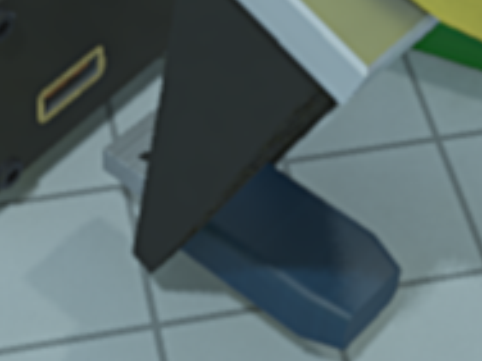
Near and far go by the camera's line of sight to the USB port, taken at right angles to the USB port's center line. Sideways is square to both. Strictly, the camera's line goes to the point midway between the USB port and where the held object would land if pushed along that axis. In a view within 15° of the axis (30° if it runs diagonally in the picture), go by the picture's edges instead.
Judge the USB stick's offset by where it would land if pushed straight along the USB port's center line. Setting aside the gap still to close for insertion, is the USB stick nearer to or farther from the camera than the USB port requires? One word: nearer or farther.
farther
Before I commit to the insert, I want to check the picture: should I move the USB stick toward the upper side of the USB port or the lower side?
Move it toward the upper side in the picture.
